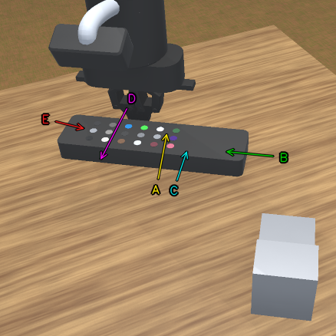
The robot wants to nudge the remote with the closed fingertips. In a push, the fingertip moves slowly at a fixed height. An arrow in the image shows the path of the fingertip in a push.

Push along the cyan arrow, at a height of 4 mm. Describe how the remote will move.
It slides, and turns counterclockwise by about 20° (seen from above).

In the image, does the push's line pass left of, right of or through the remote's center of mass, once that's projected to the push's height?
Right of it

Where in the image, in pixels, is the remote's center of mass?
[153, 144]

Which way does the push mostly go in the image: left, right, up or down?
up

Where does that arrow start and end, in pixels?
From [176, 180] to [186, 152]
